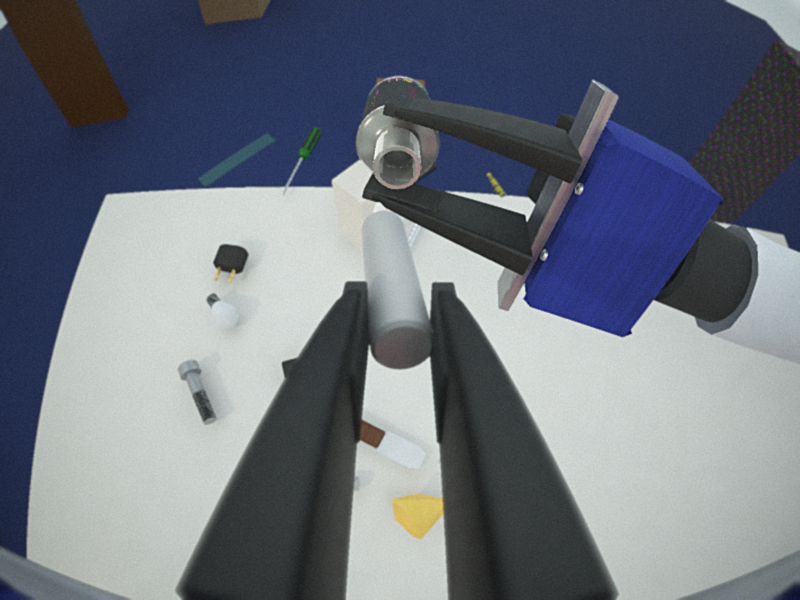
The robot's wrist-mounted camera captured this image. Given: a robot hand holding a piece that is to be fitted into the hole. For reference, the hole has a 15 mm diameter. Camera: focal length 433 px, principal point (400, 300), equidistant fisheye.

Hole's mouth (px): (397, 168)
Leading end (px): (378, 204)
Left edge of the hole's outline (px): (377, 167)
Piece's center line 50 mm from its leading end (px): (390, 271)
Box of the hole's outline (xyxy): [377, 150, 416, 185]
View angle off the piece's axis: 22°
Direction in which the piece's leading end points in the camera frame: [-0.11, -0.56, 0.82]
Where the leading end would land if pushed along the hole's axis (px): (379, 193)
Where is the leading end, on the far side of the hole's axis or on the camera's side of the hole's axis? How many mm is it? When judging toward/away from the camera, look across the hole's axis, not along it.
Far side, 11.2 mm
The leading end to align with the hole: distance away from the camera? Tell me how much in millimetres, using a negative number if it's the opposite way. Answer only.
-11.2
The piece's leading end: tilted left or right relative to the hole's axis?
Left
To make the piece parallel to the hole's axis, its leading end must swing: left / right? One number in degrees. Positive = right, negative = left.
6
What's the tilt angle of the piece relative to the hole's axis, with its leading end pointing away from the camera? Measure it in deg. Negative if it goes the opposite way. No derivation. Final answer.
6
